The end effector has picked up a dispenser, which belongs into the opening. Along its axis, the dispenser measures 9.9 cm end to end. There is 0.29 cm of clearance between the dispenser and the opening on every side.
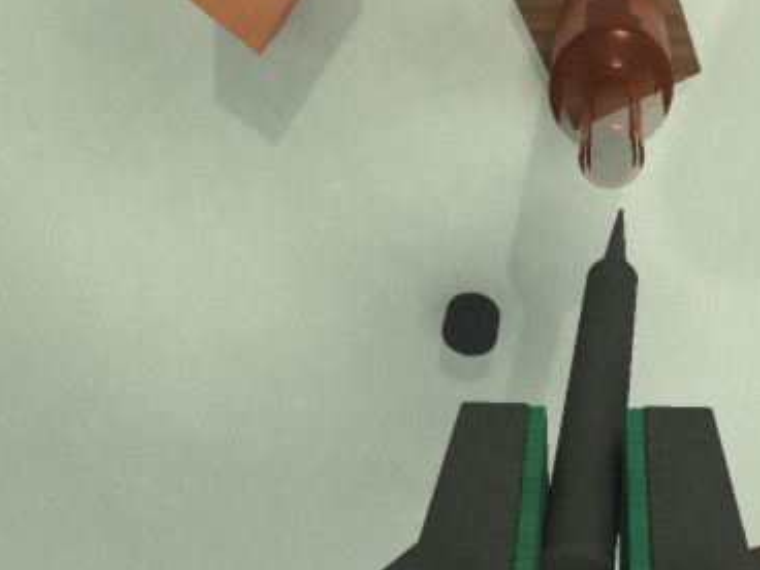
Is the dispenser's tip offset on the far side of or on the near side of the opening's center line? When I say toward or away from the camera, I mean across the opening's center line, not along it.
Far side

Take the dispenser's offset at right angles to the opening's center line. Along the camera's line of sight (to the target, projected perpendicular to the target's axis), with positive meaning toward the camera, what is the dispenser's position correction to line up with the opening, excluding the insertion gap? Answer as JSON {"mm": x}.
{"mm": 7.4}

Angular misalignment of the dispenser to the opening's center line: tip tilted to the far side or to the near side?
Far side

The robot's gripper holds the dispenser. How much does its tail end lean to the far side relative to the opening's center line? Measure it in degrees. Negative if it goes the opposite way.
-3.8

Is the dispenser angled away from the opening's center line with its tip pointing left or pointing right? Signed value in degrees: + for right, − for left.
4.2

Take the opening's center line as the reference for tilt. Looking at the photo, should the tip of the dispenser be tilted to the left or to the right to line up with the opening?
To the left.
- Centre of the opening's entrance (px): [611, 159]
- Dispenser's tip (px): [621, 210]
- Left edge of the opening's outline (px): [586, 160]
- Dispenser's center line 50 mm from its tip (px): [604, 341]
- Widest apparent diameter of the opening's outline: 51 px
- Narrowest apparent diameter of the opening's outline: 48 px
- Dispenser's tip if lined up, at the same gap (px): [611, 180]
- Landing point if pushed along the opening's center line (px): [620, 188]
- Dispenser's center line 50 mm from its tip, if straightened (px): [625, 355]
